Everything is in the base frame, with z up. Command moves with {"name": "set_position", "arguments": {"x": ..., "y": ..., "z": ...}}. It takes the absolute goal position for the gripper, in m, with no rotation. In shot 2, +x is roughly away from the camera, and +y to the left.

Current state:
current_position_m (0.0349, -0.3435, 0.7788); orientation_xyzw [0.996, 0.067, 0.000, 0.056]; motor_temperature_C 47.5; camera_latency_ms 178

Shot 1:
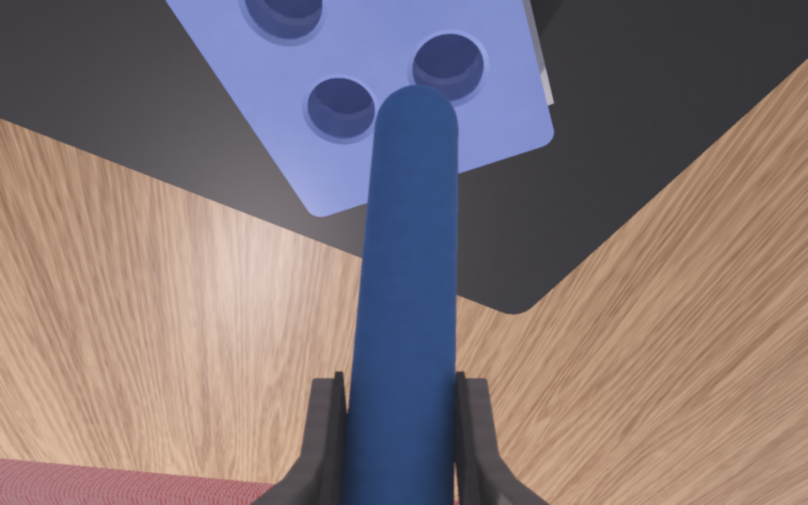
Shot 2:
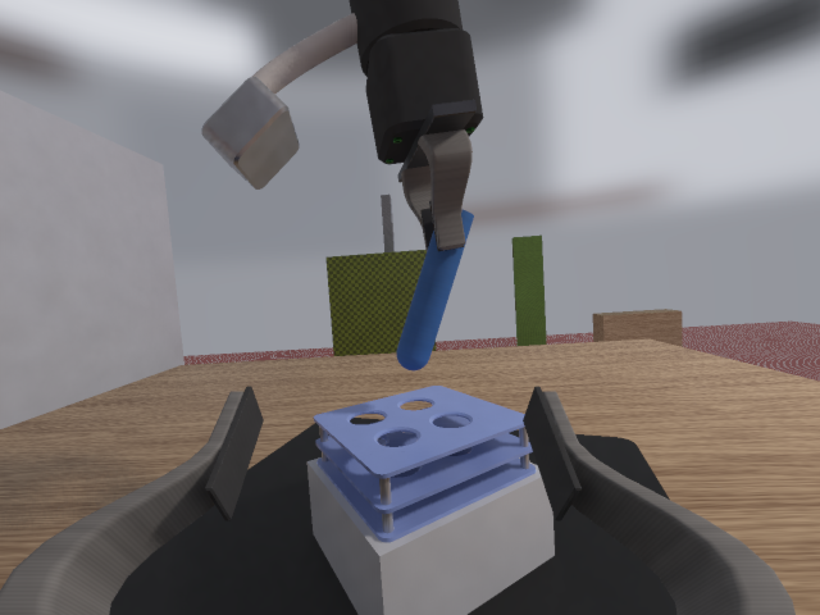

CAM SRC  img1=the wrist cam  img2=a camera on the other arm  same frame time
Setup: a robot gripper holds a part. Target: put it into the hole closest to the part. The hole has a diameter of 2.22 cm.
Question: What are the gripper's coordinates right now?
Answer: (0.0349, -0.3435, 0.7788)
